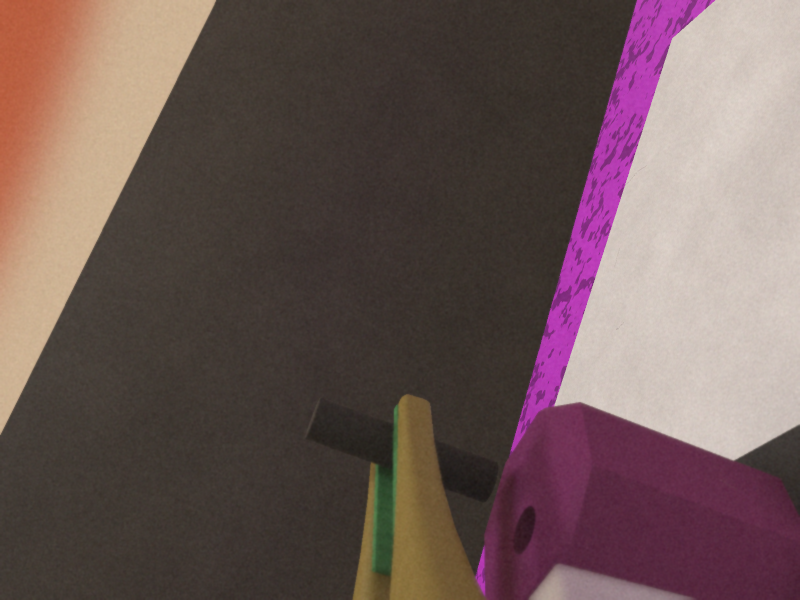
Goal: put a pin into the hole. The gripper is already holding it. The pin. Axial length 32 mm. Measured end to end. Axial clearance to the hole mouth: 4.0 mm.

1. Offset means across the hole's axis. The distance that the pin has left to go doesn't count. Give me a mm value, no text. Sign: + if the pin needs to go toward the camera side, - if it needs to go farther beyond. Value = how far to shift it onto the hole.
12.0
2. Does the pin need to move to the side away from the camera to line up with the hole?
No
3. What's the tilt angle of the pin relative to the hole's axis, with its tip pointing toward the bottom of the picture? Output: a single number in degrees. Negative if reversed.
0
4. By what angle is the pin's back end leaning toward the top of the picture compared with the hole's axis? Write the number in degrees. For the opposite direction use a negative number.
0
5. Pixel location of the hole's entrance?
[524, 530]
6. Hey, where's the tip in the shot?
[489, 481]
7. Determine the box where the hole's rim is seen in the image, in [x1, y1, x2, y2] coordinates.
[513, 506, 535, 554]
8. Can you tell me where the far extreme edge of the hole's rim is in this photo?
[516, 526]
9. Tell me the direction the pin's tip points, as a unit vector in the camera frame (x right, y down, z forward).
[0.93, 0.36, 0.11]
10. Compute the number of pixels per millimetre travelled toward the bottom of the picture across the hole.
6.6
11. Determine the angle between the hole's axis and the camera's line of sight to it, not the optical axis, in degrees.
69
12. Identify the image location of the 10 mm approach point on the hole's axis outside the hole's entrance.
[465, 509]
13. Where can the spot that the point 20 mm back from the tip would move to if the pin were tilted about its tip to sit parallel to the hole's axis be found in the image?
[381, 442]
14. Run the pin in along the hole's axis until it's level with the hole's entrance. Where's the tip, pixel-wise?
[509, 489]
